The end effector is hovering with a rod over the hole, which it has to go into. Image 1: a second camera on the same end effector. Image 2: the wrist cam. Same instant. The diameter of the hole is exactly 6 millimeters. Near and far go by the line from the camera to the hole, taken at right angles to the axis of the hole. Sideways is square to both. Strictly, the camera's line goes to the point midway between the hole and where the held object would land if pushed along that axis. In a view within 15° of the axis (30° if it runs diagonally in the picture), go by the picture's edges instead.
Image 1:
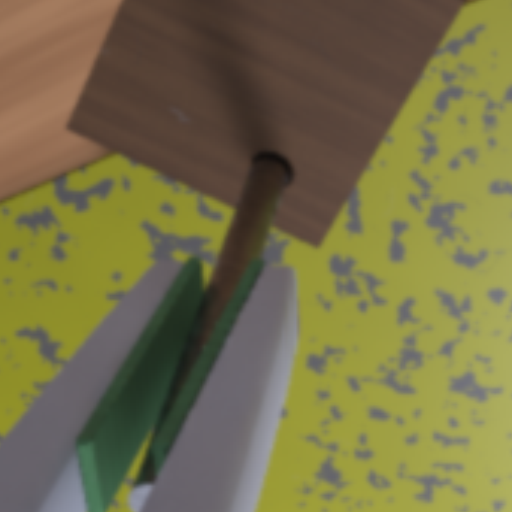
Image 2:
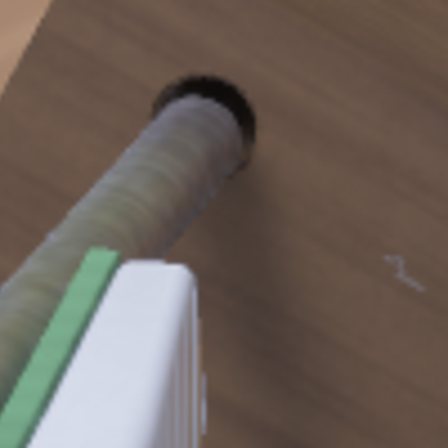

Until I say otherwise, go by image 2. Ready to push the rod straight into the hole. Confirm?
Yes. It's lined up and straight, so slide it straight in.
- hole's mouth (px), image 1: (271, 170)
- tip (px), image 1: (268, 176)
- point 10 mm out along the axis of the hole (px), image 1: (255, 209)
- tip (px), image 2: (198, 140)
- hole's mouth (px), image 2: (205, 126)
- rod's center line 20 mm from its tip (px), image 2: (97, 257)
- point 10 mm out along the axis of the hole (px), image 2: (162, 181)
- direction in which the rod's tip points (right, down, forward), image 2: [0.10, -0.34, 0.93]
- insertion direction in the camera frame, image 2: [0.07, -0.34, 0.94]
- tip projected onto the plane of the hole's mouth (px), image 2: (205, 130)
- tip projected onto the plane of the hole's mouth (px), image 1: (270, 169)
